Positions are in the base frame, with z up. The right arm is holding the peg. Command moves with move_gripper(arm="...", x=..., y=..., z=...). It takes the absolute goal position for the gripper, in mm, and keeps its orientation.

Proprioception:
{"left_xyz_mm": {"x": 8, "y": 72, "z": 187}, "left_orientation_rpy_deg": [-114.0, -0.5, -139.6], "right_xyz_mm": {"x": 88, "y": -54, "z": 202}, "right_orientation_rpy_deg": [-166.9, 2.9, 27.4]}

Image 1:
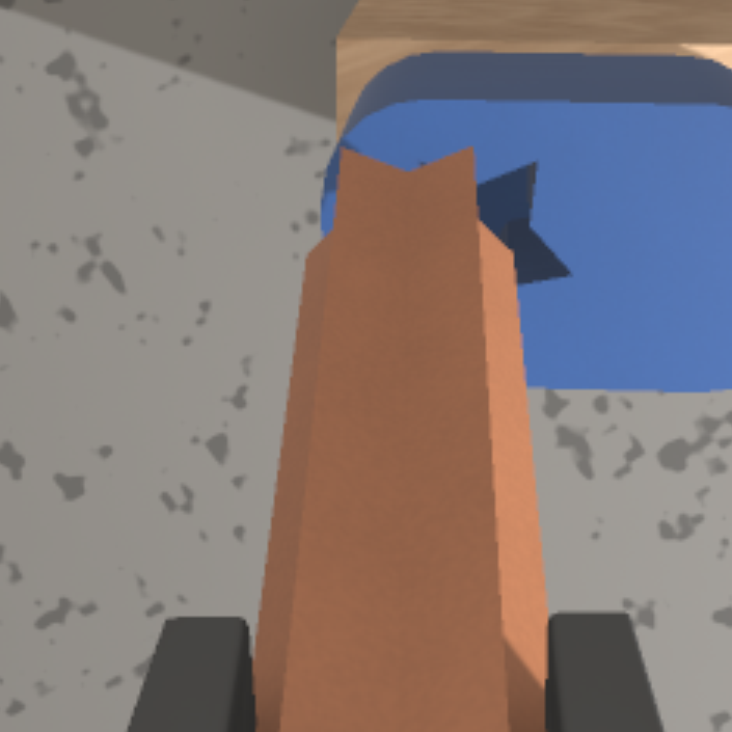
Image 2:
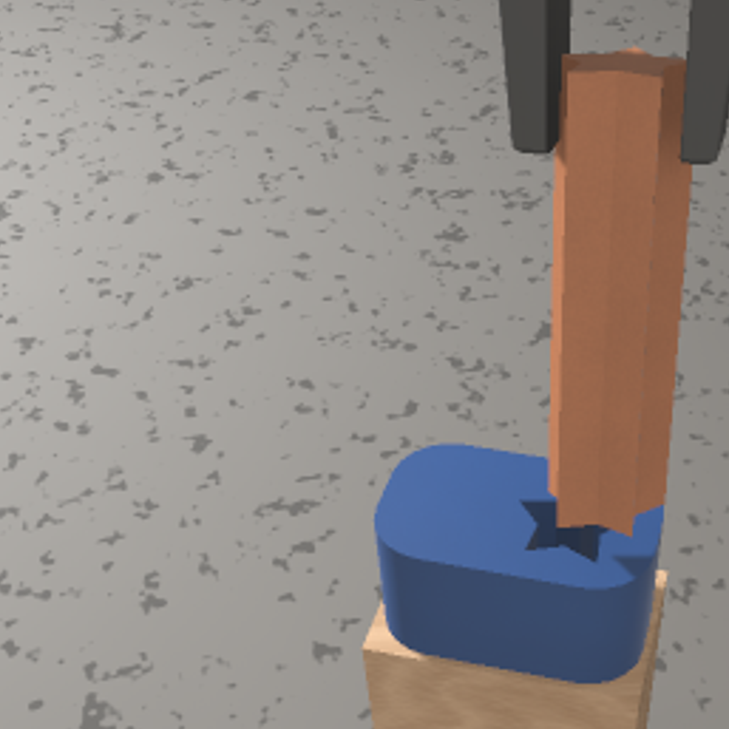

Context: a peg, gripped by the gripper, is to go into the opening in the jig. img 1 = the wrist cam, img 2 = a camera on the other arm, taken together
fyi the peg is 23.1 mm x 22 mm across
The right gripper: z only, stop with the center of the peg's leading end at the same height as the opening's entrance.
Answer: move_gripper(arm="right", x=88, y=-54, z=191)
